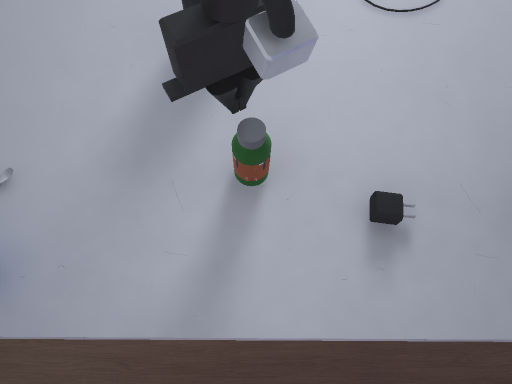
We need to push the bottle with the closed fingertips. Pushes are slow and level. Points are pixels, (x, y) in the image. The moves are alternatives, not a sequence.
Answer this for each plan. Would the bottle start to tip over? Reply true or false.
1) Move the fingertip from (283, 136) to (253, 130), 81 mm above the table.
true
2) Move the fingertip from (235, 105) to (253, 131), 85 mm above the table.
true
